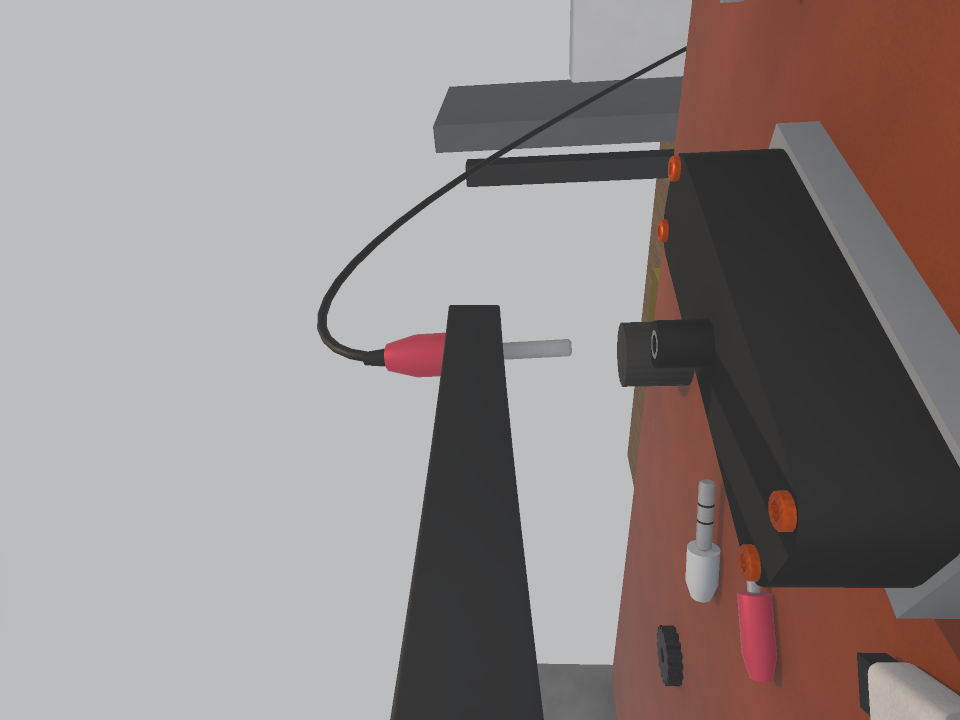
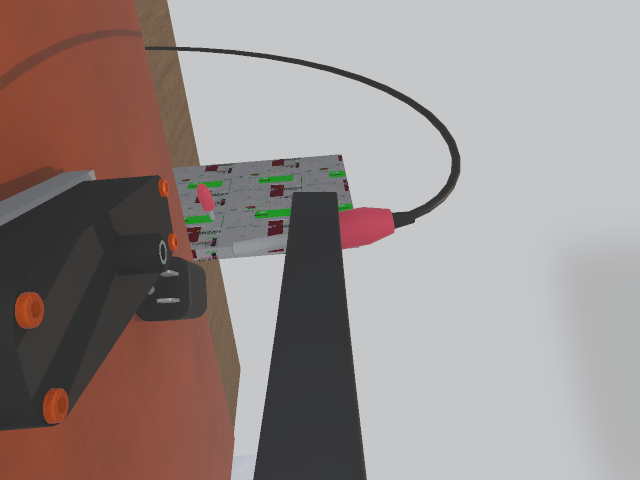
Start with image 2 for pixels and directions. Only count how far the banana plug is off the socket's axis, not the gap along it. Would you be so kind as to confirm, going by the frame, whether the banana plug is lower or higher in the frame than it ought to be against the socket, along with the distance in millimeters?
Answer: Lower, 1.0 mm

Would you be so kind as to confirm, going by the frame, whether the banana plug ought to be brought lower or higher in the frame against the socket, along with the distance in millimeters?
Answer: Higher, 1.0 mm

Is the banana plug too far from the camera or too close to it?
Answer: Too close to the camera, by 0.7 mm.

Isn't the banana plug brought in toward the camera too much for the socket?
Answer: Yes

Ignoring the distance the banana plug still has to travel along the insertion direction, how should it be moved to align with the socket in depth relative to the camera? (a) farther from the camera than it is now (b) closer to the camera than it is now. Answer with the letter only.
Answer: a

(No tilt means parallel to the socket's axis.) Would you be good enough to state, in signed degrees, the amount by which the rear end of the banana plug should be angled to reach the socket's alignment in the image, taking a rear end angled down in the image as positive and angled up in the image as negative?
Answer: +5.8°

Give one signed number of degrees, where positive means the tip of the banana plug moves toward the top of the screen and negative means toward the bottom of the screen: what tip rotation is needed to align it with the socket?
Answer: 5.8

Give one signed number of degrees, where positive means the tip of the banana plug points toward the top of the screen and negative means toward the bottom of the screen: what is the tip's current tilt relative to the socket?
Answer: -5.8
